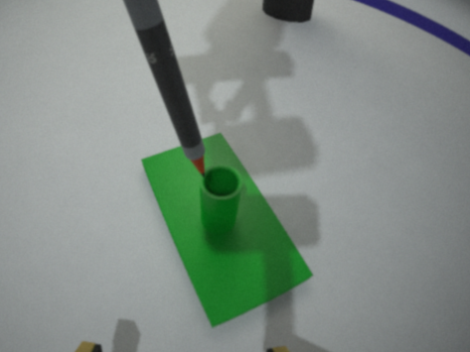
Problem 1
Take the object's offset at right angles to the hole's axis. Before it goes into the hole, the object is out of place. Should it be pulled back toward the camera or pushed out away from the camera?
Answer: Pushed out
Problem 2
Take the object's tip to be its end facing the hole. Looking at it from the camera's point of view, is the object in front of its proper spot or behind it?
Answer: front
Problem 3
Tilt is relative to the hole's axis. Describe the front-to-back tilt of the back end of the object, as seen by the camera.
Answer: Leaning toward the camera
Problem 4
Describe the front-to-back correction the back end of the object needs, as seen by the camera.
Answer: Leaning away from the camera
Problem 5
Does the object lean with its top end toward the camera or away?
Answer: toward
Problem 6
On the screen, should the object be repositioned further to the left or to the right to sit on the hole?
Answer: It should be repositioned further to the right.
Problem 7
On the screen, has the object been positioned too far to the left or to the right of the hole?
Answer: It has been positioned too far to the left.
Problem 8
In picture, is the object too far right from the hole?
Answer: No
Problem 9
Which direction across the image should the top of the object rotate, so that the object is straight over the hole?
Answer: Right
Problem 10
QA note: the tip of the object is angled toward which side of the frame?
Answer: Right
